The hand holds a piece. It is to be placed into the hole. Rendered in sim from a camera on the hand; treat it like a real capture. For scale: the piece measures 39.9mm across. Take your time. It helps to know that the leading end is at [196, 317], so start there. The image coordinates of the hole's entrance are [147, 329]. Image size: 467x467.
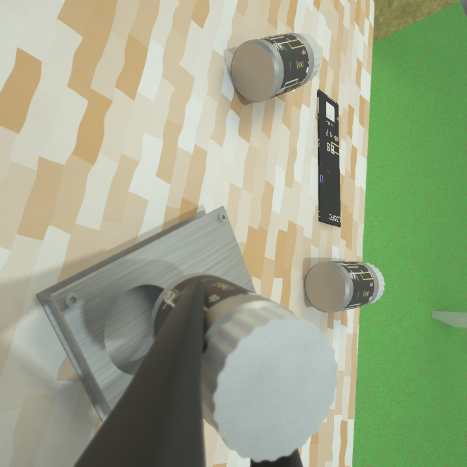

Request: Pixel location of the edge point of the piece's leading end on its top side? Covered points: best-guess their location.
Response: [206, 277]

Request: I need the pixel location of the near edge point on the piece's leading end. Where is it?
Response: [156, 309]

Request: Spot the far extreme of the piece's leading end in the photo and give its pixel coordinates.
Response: [231, 325]

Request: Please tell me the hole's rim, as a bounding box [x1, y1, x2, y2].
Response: [104, 284, 182, 376]

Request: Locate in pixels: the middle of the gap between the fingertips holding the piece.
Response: [231, 328]

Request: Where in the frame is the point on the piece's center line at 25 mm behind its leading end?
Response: [218, 336]

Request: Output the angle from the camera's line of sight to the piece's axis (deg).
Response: 25

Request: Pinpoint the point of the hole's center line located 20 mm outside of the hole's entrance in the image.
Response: [171, 333]

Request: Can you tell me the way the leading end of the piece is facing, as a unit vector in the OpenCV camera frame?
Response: [-0.42, -0.07, 0.90]

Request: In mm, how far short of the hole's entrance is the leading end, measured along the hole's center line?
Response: 29.3 mm

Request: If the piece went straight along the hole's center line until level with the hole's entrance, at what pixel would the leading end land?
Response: [158, 314]

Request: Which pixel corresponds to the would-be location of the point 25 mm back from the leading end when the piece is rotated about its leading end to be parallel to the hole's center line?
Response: [237, 322]

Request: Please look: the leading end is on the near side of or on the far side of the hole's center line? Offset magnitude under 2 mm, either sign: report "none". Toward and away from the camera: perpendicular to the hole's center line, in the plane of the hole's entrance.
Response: Far side

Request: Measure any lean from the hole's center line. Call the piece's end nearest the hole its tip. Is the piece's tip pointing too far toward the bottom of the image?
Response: No

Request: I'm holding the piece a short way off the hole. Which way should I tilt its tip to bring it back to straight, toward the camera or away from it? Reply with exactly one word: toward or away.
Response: toward

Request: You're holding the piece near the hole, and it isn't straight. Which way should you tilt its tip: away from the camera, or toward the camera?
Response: toward
